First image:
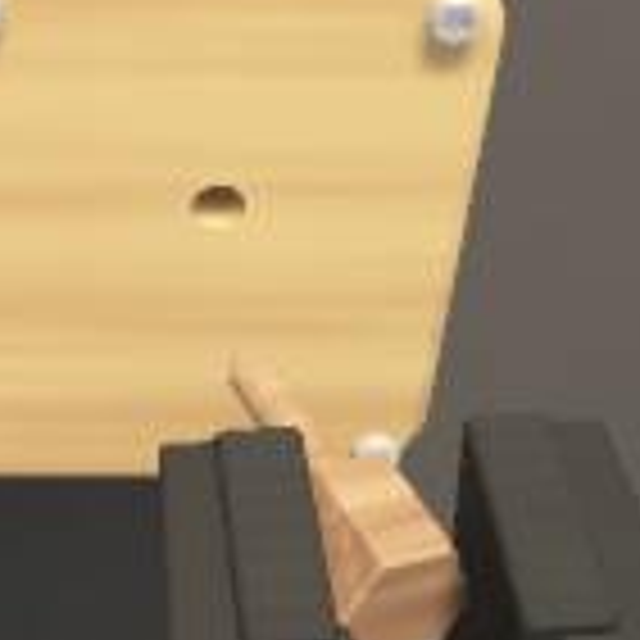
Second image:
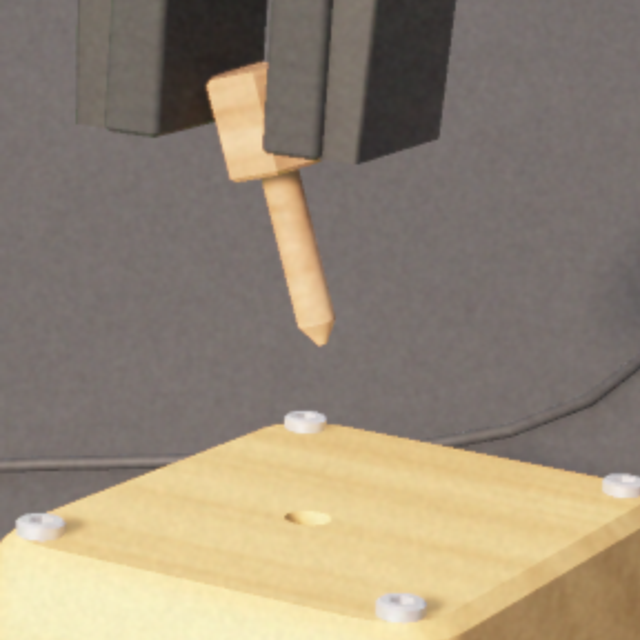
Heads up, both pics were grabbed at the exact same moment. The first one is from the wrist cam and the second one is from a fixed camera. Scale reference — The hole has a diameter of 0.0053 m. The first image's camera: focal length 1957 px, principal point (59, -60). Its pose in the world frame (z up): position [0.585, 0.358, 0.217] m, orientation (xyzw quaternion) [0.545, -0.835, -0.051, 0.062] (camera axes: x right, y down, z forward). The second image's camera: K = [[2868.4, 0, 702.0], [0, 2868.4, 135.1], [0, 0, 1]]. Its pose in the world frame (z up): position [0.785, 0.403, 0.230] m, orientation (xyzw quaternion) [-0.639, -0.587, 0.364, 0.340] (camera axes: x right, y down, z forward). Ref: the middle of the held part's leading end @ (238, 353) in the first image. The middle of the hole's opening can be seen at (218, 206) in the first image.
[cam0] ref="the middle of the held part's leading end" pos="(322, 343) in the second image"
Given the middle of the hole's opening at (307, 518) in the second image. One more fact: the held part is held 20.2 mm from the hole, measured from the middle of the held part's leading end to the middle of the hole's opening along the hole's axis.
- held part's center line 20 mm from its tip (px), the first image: (340, 504)
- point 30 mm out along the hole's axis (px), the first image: (255, 436)
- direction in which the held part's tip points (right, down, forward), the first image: [-0.33, -0.43, 0.84]
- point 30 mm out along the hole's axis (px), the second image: (326, 257)
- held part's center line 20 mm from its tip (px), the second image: (279, 170)
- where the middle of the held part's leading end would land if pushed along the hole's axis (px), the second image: (310, 518)
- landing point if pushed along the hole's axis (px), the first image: (215, 206)
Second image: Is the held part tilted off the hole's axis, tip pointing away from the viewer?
no
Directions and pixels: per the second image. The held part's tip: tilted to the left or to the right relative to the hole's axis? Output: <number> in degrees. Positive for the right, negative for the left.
+18
